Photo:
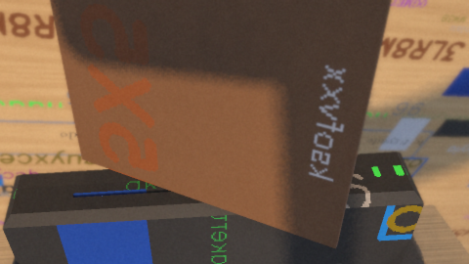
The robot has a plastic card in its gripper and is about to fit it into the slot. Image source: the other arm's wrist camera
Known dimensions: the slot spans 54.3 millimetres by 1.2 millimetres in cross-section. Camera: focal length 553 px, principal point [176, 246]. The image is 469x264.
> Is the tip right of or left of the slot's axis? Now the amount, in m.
Left, 0.002 m
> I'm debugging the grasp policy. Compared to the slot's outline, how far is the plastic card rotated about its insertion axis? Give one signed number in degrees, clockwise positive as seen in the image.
33°
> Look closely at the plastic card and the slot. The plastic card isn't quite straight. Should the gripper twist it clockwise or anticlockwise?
anticlockwise
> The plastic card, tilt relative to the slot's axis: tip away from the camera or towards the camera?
Towards
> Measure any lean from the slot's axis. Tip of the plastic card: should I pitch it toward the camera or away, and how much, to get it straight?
Away, 4°
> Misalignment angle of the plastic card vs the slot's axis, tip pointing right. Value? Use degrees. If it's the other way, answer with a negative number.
-1
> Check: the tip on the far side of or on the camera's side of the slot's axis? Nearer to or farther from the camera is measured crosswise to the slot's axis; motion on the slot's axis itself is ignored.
Camera's side
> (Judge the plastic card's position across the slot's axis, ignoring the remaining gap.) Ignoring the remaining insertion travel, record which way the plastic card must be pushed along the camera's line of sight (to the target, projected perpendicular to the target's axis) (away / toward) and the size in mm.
Away, 6 mm
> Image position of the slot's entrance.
[208, 187]
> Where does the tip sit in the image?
[196, 198]
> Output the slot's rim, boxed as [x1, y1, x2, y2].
[78, 177, 340, 197]
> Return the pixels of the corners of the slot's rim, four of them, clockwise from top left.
[78, 193], [339, 177], [340, 181], [78, 197]
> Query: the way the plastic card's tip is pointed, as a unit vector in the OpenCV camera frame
[0.04, 0.71, 0.70]
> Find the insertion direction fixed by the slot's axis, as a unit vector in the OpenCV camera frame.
[0.06, 0.66, 0.75]
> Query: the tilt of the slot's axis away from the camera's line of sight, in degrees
48°
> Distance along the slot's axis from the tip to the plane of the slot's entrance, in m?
0.003 m
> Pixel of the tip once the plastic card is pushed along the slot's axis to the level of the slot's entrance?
[197, 210]
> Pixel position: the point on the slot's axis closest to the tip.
[208, 175]
